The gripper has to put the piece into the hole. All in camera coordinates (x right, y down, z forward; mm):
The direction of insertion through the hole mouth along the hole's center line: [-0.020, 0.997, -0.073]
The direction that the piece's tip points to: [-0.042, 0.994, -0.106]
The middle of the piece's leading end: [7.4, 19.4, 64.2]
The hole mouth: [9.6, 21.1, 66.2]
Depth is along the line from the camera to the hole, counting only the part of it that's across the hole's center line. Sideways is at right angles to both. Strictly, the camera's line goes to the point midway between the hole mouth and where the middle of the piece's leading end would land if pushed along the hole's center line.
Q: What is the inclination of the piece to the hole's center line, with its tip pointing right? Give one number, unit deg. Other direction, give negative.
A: -1

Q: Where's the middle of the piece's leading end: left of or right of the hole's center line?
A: Left

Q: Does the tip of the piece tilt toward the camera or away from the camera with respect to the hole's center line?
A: Toward

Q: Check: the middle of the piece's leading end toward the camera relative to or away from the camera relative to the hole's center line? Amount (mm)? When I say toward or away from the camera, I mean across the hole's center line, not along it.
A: Toward, 2 mm
